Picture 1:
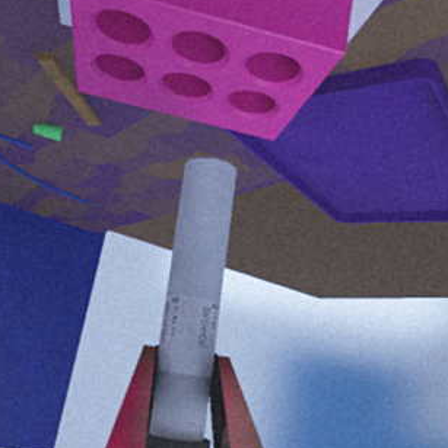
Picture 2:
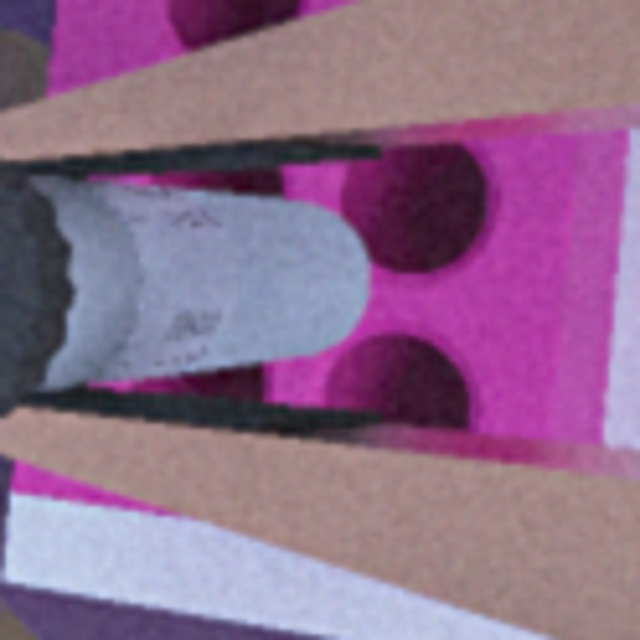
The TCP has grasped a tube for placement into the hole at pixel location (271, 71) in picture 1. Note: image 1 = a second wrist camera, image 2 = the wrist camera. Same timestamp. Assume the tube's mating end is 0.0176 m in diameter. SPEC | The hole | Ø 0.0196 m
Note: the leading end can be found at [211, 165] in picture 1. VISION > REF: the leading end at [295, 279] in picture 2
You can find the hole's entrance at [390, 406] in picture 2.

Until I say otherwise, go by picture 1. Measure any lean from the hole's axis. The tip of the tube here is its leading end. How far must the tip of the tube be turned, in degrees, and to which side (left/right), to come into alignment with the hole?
3 degrees, right
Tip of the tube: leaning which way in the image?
Left
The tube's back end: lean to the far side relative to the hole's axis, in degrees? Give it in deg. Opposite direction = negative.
0
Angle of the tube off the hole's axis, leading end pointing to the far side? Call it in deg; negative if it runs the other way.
0
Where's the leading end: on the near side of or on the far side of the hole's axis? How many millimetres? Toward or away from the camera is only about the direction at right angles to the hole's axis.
0.4 mm to the near side
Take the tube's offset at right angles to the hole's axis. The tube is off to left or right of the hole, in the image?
Left
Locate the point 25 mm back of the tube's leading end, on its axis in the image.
[201, 235]
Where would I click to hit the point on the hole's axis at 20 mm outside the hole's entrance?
[262, 121]
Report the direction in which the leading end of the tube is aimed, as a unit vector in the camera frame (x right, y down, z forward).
[0.14, -0.96, 0.24]
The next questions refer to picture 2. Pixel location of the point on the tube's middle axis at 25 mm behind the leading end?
[222, 280]
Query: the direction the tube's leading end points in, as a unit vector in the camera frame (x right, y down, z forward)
[0.50, 0.00, 0.87]
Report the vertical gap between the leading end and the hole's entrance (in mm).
39.8
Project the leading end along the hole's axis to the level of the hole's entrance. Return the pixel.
[384, 295]
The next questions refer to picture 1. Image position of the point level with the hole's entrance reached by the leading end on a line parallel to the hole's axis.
[231, 64]
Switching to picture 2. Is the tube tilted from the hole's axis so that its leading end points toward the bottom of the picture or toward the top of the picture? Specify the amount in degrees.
3° up
